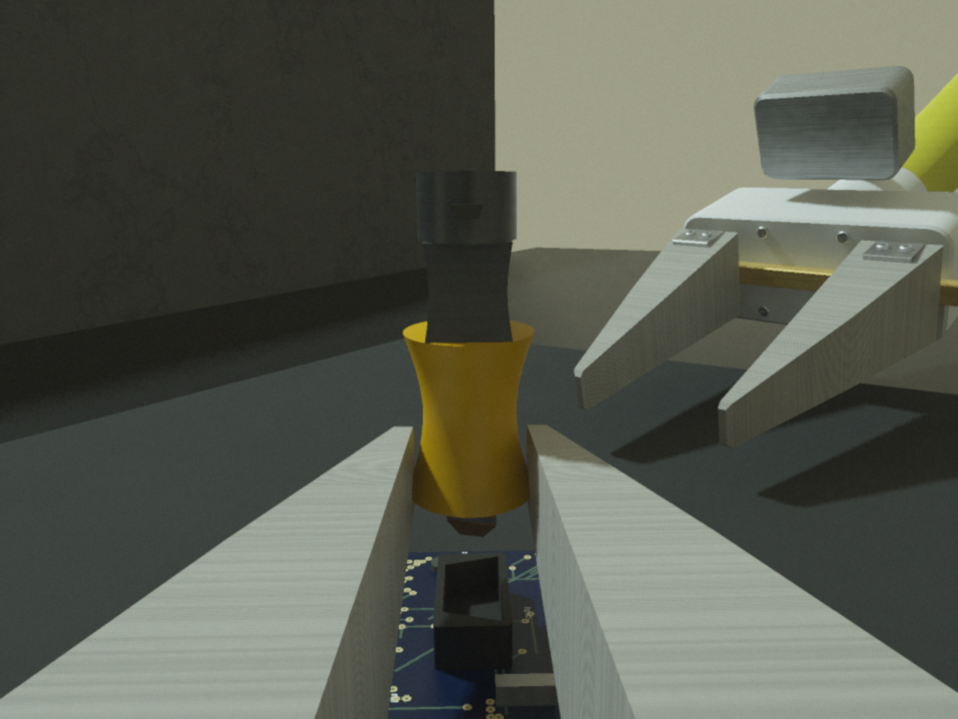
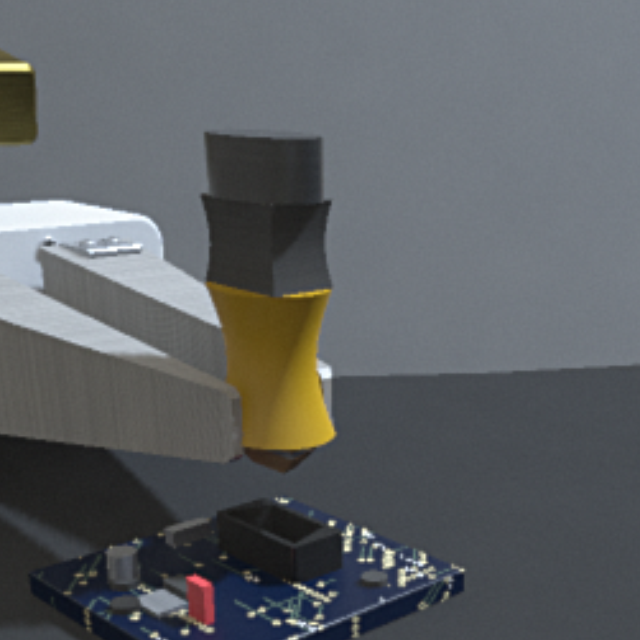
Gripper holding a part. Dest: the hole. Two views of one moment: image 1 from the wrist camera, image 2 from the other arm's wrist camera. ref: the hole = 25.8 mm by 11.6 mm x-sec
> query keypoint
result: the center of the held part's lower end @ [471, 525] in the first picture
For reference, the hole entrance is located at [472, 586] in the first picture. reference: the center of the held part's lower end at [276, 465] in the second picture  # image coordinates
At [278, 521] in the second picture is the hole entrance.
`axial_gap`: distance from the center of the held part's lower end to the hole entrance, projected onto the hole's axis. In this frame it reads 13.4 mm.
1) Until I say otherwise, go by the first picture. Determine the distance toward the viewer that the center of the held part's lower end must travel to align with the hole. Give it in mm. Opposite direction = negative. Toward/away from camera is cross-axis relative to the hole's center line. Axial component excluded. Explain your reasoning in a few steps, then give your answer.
The first picture: leading end at [471, 525], hole at [472, 586]
The second picture: leading end at [276, 465], hole at [278, 521]
Let g be the gap along the axis, d the offset away from the first picture's camera, and s the offset to the right in the first picture
s ≈ 0.0 mm
In the first picture it looks 11.7 mm out along the axis: 0.87 g + 0.49 d = 11.7
In the second picture it looks 12.5 mm out along the axis: 0.93 g - 0.29 d - 0.23 s = 12.5
Solving: g = 13.4 mm, d = 0.0 mm
Answer: 0.0
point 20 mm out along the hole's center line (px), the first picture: [470, 494]
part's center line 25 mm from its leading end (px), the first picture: [469, 404]
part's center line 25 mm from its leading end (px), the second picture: [271, 354]
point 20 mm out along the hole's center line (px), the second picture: [274, 437]
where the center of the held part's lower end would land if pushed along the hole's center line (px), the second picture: [278, 521]
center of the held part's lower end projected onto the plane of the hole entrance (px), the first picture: [472, 586]
